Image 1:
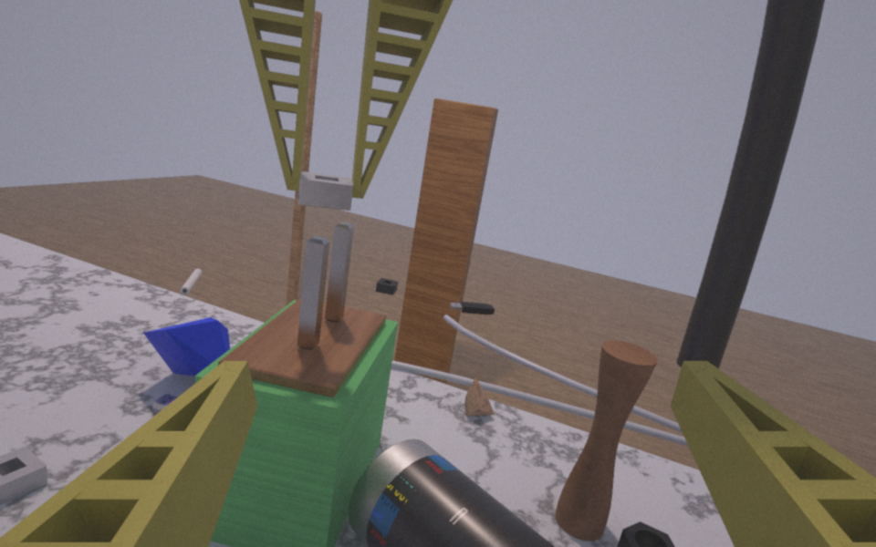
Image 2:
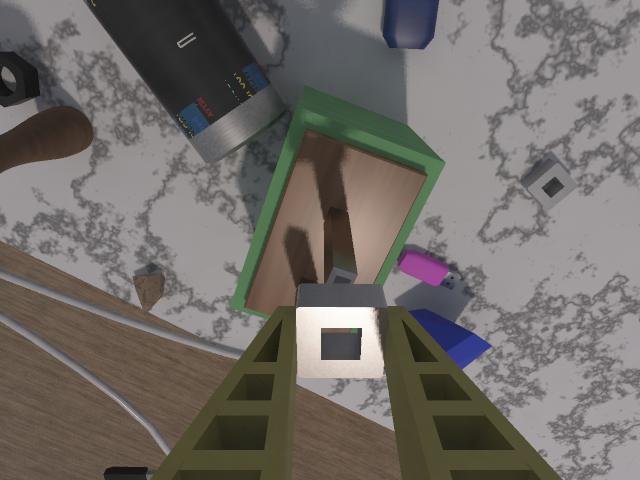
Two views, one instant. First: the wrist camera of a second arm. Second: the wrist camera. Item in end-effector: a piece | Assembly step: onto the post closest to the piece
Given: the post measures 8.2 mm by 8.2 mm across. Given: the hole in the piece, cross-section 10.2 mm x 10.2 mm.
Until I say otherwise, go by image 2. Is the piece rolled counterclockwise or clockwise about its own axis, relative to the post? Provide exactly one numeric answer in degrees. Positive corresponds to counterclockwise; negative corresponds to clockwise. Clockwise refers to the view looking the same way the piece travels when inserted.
20.2
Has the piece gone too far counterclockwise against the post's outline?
Yes
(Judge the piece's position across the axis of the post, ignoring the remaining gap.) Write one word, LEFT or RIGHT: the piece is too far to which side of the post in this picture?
LEFT
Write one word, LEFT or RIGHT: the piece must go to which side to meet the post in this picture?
RIGHT
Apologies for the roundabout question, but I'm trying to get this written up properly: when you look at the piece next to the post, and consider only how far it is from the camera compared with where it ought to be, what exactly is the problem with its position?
It's too far from the camera
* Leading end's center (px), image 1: [324, 202]
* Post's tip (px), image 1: [318, 237]
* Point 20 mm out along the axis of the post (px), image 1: [322, 194]
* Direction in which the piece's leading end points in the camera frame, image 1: [-0.16, 0.94, 0.29]
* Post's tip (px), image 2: [341, 283]
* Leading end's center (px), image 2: [339, 317]
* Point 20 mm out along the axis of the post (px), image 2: [344, 323]
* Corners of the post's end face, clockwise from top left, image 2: [336, 275], [351, 279], [345, 292], [330, 287]
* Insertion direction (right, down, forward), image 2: [0.01, -0.43, 0.90]
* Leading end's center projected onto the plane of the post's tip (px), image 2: [337, 286]
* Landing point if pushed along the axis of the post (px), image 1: [321, 237]
